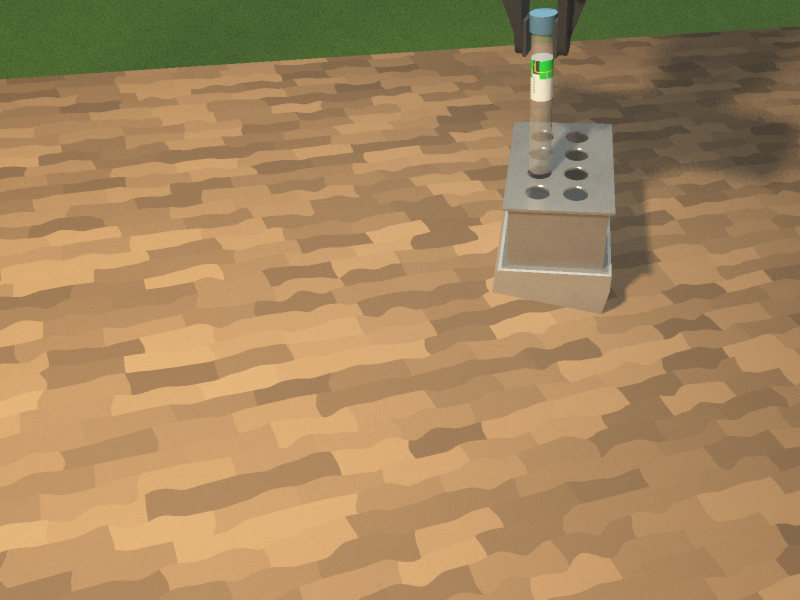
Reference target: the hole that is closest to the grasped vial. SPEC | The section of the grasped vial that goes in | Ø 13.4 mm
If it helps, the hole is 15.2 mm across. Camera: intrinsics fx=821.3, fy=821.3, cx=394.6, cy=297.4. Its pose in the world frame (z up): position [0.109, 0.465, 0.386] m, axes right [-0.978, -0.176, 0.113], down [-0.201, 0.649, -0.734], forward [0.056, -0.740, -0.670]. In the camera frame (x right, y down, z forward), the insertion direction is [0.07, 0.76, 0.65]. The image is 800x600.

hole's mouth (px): (539, 172)
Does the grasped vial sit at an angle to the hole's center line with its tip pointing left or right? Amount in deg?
right, 1°
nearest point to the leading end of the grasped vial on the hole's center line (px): (539, 169)
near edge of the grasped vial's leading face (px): (539, 174)
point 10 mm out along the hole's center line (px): (540, 159)
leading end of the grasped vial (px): (539, 170)
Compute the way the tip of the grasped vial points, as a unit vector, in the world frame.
[-0.21, 0.06, -0.98]
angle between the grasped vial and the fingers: 0°
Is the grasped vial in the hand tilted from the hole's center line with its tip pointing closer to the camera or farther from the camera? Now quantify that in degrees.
closer, 4°
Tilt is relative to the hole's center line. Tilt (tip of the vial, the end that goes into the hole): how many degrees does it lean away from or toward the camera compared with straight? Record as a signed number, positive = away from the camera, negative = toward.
-4°
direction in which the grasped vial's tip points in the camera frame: [0.09, 0.80, 0.60]
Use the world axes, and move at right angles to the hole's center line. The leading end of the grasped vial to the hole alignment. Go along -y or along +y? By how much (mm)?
-y, 1 mm
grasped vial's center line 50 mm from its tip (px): (541, 98)
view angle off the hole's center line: 58°
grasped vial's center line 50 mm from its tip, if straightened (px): (543, 100)
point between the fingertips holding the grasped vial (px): (542, 53)
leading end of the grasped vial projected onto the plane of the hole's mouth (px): (539, 173)
